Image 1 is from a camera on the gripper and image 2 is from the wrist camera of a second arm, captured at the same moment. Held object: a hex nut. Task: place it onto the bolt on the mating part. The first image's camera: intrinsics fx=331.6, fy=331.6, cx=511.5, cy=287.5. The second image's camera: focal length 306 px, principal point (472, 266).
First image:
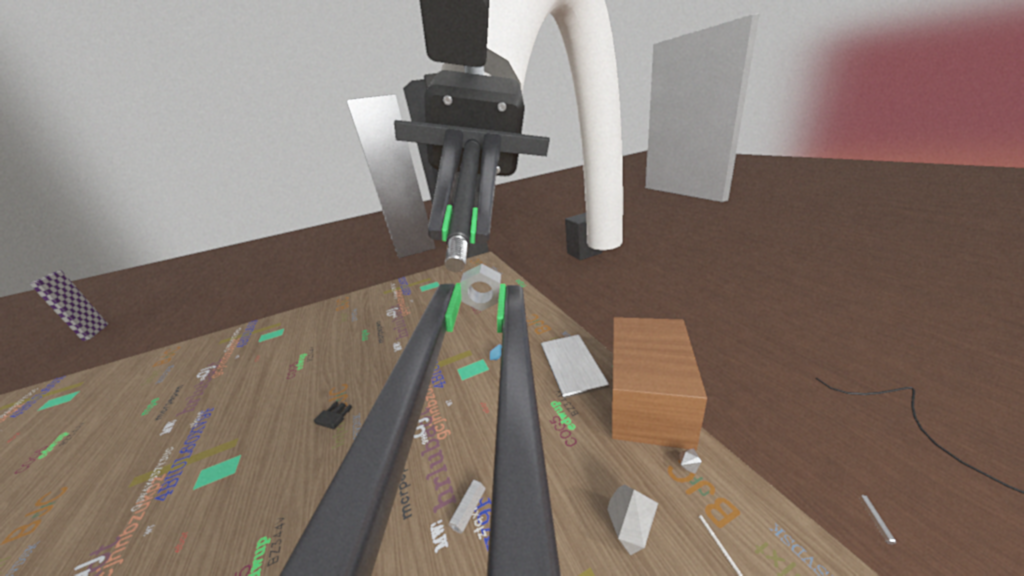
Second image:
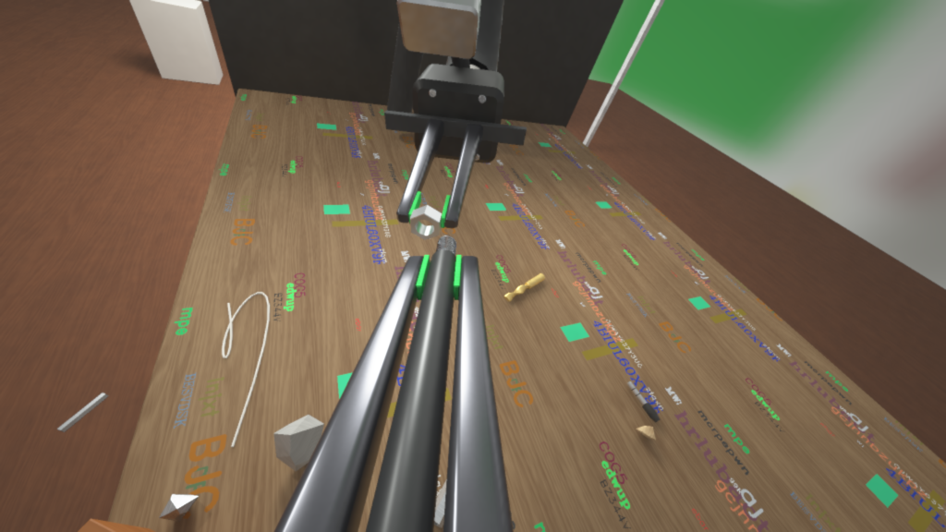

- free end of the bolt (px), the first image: (454, 264)
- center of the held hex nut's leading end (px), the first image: (482, 282)
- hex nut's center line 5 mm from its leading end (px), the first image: (481, 289)
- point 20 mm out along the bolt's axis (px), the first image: (449, 302)
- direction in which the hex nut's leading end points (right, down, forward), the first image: [0.01, -0.49, 0.87]
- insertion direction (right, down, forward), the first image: [-0.03, -0.68, 0.73]
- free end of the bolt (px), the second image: (447, 243)
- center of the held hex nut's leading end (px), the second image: (424, 227)
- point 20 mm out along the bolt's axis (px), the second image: (450, 224)
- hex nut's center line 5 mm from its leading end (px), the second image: (426, 221)
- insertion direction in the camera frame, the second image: [0.00, 0.51, -0.86]
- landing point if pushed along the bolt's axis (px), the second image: (420, 238)
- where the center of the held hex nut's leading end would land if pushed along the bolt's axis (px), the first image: (483, 262)

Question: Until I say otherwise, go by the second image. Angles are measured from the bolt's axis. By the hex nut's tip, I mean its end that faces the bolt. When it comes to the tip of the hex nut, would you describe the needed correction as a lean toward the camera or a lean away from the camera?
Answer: Toward

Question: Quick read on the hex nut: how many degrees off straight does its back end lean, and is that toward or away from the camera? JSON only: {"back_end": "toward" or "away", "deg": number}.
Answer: {"back_end": "toward", "deg": 14}

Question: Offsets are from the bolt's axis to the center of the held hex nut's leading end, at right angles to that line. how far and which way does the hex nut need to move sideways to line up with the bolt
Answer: 11 mm right

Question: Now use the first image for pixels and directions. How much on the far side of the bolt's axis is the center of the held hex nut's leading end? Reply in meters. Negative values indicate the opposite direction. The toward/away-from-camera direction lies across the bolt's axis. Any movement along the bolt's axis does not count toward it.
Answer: -0.003

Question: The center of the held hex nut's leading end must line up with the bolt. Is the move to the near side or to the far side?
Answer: far side

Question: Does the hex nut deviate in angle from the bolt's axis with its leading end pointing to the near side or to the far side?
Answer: far side

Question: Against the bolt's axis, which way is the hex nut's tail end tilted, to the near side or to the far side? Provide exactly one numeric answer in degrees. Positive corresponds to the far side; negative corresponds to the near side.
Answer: -13
